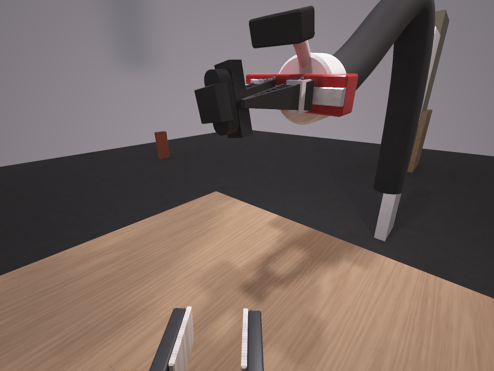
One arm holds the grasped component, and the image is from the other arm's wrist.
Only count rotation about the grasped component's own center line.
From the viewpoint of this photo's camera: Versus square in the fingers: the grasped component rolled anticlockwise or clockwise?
anticlockwise

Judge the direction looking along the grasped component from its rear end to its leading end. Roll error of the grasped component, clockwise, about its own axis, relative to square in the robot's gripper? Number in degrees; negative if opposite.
11

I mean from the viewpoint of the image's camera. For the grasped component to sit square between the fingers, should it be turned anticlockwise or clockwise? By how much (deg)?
clockwise, 11 degrees

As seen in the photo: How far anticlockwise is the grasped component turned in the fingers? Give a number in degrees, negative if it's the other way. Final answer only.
11

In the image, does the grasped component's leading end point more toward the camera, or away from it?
toward
